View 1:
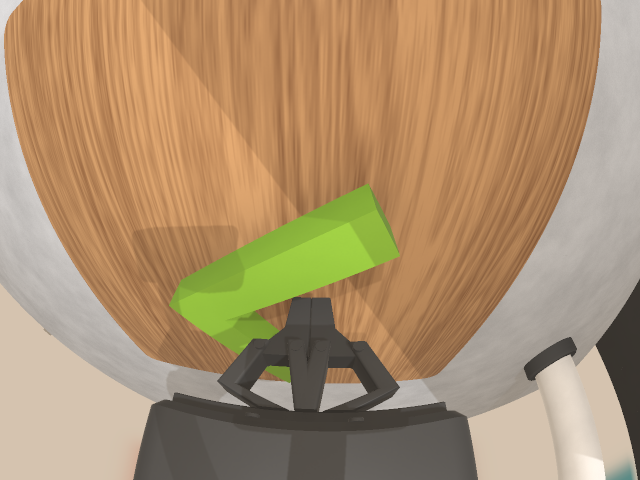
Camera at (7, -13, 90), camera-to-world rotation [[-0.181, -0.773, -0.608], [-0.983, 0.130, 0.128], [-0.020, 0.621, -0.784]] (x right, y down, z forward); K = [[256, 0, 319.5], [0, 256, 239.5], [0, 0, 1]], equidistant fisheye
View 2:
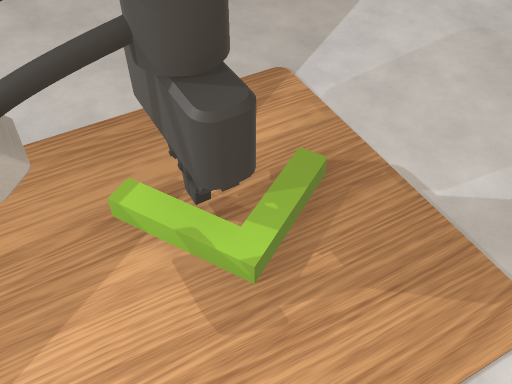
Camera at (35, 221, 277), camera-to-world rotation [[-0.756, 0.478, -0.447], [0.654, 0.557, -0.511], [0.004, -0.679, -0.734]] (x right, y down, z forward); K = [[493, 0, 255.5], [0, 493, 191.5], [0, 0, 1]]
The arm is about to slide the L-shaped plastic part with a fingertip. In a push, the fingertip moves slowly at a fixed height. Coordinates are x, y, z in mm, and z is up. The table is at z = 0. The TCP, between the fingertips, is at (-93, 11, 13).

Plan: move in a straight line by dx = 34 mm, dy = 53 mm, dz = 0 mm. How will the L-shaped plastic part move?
It slides, and turns counterclockwise by about 35° (seen from above).

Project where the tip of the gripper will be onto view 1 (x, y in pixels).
(189, 267)

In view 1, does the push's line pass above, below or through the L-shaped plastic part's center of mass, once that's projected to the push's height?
Above it
